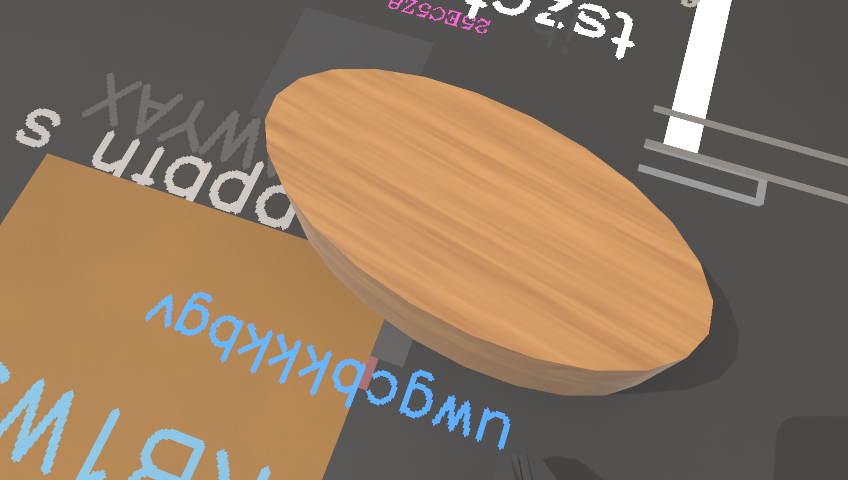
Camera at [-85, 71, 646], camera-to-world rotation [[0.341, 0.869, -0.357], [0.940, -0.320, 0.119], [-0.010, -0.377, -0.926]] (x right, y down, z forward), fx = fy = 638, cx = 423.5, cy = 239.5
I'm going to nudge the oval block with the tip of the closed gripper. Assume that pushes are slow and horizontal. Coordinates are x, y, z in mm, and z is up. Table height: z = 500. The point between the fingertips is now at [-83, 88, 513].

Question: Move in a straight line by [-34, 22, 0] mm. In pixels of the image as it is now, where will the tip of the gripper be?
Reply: [549, 286]

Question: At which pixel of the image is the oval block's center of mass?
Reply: [470, 233]

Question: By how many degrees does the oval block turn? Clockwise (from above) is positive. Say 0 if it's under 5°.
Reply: -20

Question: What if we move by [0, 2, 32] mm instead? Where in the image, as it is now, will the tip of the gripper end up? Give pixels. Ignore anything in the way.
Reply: [553, 469]

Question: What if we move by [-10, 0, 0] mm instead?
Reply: [496, 429]

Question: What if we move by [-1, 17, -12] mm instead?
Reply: [578, 451]
